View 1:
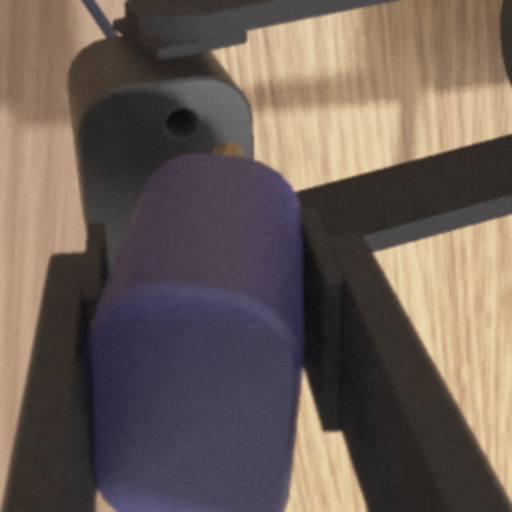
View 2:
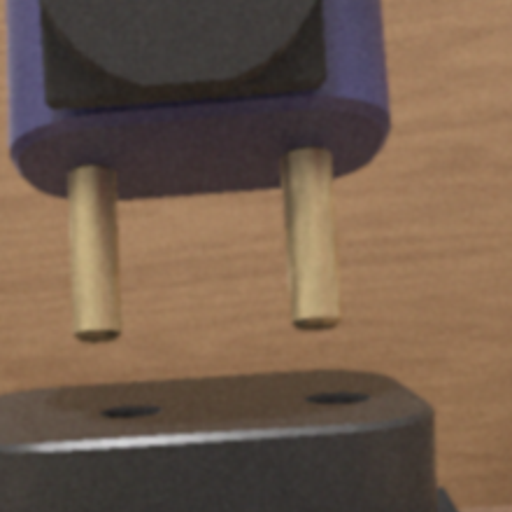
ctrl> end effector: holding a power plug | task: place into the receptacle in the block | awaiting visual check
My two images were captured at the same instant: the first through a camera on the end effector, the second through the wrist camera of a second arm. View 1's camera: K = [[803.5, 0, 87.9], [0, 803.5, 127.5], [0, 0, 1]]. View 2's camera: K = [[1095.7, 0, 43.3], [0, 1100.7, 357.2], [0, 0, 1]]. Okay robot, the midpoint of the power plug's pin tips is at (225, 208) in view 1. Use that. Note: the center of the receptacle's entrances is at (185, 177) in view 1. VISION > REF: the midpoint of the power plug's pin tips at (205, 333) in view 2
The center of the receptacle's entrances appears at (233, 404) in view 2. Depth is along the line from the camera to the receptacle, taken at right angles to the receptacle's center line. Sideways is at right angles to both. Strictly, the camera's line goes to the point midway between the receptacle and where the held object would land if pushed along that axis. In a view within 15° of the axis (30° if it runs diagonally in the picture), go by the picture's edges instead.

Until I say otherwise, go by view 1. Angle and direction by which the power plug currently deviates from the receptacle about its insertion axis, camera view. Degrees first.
5° clockwise
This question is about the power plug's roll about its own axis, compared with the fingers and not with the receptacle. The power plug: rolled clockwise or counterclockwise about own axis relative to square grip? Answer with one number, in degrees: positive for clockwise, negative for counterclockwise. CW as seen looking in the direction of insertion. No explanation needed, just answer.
+5
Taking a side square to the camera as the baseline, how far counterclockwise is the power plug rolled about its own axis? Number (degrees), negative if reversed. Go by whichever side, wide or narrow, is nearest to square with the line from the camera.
+5
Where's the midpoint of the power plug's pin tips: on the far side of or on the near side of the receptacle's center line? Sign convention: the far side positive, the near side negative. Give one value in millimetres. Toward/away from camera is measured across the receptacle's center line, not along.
+4.0
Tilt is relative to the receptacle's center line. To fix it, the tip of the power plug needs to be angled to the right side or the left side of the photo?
It needs to be angled to the left side.
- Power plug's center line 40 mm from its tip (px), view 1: (197, 376)
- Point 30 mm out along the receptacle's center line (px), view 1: (231, 280)
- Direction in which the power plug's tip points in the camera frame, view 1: [0.23, -0.38, 0.90]
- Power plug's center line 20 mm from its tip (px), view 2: (194, 115)
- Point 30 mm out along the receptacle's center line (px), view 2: (214, 71)
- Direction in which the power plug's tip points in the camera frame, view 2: [0.02, 0.98, -0.17]
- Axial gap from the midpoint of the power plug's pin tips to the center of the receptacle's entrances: 7.4 mm
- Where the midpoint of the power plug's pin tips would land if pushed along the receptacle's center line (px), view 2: (210, 417)
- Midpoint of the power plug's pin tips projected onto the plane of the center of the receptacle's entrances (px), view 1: (214, 187)
